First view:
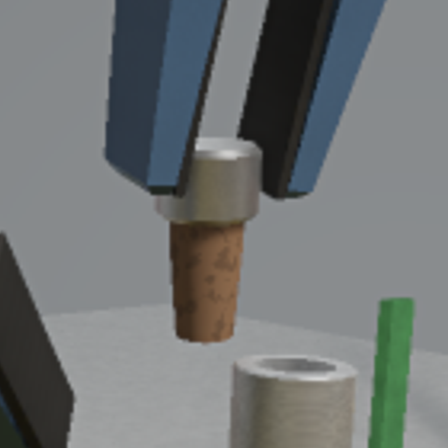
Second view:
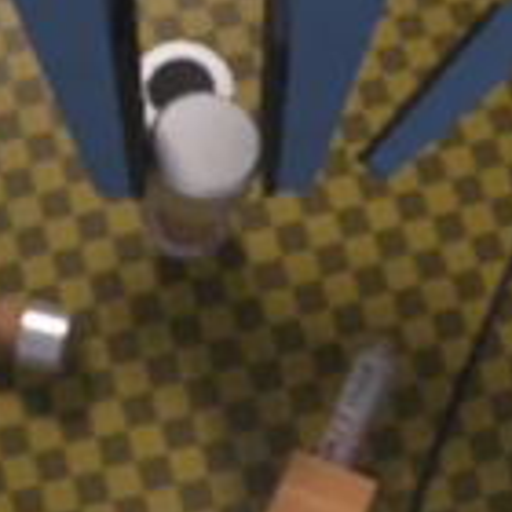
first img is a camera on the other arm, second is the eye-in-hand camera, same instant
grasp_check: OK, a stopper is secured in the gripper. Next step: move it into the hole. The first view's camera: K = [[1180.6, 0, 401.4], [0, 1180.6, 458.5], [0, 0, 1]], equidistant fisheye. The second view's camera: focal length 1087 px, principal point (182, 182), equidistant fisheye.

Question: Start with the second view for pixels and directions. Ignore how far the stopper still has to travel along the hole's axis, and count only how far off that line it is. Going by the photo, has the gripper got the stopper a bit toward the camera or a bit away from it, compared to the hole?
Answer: A bit toward the camera, 24.9 mm.
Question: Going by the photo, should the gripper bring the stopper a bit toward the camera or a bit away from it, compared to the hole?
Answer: A bit away from the camera, 24.9 mm.
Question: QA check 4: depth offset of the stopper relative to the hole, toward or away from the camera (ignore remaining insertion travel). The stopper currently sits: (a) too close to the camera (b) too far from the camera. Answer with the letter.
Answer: a
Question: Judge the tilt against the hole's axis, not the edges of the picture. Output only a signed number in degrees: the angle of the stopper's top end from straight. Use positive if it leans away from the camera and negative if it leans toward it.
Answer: 6
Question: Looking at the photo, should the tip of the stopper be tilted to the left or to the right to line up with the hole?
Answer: To the right.
